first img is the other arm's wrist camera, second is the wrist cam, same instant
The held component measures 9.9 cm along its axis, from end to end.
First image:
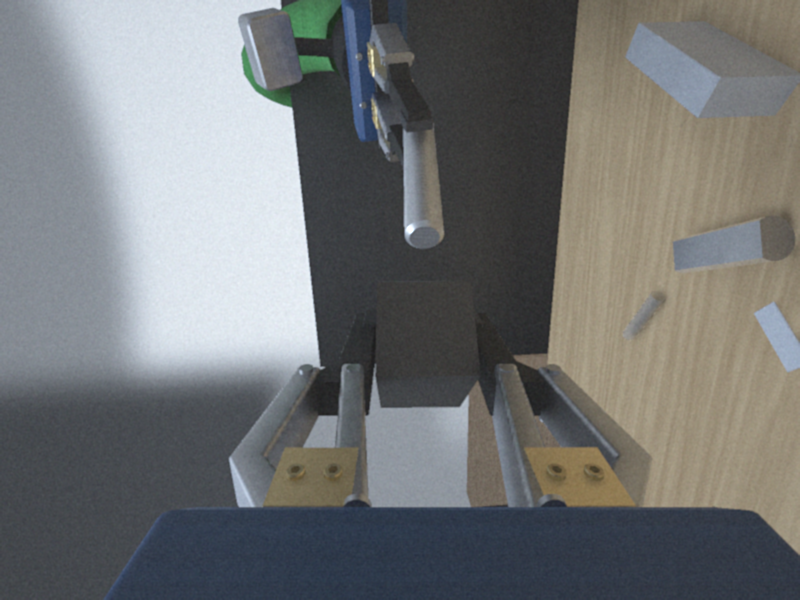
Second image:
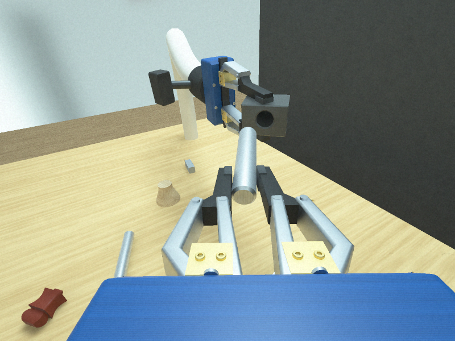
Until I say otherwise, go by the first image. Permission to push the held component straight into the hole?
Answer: No. Tilt the held component's back end 9° to the near side, pivoting on its tip. Shift the held component 4.9 mm left and 13.1 mm to the far side. Then guide it straight in.
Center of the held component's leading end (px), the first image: [424, 237]
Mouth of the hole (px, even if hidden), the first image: [416, 309]
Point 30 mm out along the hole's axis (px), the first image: [414, 254]
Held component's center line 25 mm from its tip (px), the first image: [422, 202]
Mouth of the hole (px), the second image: [264, 119]
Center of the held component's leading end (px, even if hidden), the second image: [247, 134]
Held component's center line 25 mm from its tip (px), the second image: [247, 145]
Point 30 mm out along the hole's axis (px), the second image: [260, 131]
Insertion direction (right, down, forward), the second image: [0.27, -0.57, 0.78]
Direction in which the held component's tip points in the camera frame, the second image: [0.10, -0.59, 0.80]
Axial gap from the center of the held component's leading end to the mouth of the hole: 30.4 mm
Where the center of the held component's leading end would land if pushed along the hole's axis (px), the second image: [252, 122]
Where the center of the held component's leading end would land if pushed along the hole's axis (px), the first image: [427, 295]

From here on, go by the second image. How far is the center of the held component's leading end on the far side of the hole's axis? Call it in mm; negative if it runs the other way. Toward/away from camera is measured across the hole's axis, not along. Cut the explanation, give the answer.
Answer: +8.1
